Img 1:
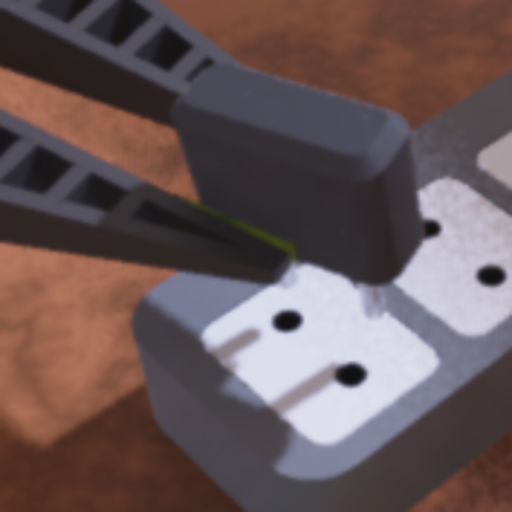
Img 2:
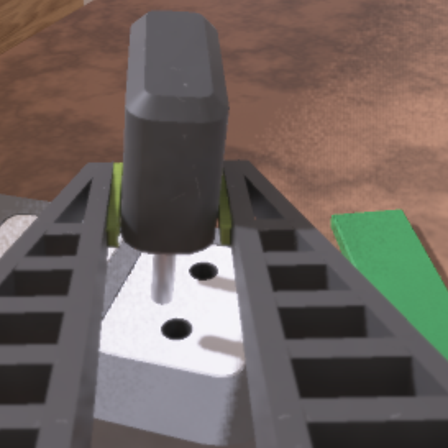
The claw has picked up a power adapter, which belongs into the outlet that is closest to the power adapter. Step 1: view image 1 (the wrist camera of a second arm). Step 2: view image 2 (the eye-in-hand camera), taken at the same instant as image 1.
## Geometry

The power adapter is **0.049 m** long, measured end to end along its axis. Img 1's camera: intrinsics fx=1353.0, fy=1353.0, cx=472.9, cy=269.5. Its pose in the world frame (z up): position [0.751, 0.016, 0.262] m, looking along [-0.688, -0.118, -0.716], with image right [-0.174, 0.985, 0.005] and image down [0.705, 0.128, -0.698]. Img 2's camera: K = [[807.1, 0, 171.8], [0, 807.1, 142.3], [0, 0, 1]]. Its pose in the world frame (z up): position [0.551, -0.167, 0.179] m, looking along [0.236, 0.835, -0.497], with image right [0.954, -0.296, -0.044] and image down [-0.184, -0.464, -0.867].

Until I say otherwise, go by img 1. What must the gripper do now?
Tilt the power adapter's back end 5 deg right and 4 deg to the far side, pivoting on its tip. Turn it 19 deg clockwise, as seen from its back end. Shift the power adapter 3.4 mm left and 4.6 mm to the near side. Then push it straight in.
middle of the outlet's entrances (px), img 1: (318, 347)
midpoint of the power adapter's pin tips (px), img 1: (331, 296)
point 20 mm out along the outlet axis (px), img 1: (310, 274)
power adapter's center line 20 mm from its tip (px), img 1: (314, 226)
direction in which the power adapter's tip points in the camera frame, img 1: [0.07, 0.64, 0.77]
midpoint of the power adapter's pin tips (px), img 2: (161, 267)
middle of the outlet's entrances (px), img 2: (190, 298)
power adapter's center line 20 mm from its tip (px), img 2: (167, 187)
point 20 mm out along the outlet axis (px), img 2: (187, 220)
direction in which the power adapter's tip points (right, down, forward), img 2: [-0.06, 0.85, 0.52]
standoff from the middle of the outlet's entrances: 8.7 mm
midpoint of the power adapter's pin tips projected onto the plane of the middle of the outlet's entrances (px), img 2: (163, 299)
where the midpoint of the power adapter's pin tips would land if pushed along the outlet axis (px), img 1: (334, 327)
